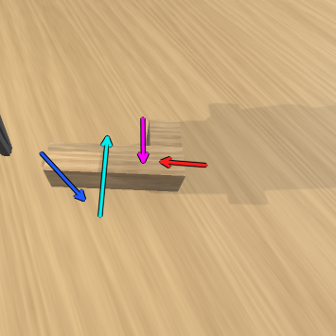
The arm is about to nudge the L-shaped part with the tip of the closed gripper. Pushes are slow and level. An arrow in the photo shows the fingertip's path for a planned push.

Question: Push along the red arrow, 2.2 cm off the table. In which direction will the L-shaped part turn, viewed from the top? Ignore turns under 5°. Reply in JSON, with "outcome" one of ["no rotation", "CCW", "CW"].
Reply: {"outcome": "no rotation"}
